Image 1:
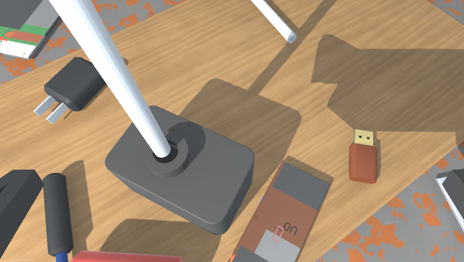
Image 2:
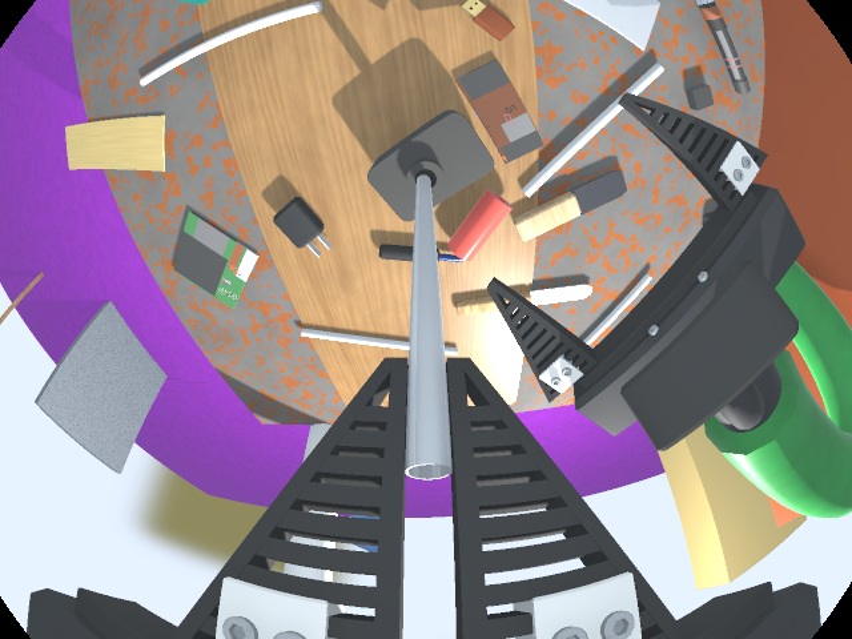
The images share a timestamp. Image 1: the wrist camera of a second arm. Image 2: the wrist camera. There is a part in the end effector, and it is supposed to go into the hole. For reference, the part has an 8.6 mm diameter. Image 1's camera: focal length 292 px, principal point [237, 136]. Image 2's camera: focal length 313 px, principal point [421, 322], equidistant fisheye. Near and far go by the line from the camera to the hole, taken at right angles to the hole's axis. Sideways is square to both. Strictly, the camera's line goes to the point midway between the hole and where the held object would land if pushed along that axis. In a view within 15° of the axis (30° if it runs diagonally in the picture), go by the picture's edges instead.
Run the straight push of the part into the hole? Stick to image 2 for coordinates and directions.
Yes. It's lined up and straight, so guide it straight in.
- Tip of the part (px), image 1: [162, 149]
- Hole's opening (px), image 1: [165, 151]
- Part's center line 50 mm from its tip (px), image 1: [128, 95]
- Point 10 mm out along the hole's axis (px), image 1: [160, 143]
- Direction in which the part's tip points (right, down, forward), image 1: [0.02, 0.45, 0.89]
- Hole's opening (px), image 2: [425, 179]
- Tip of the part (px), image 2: [423, 181]
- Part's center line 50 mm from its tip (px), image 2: [424, 210]
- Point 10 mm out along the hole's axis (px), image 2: [425, 183]
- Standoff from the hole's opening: 0 mm
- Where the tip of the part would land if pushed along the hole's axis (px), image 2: [423, 181]
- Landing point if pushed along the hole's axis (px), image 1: [162, 150]

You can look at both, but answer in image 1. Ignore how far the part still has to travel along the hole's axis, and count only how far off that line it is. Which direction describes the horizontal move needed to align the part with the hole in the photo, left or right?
Right

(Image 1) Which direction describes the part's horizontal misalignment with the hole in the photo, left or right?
Left
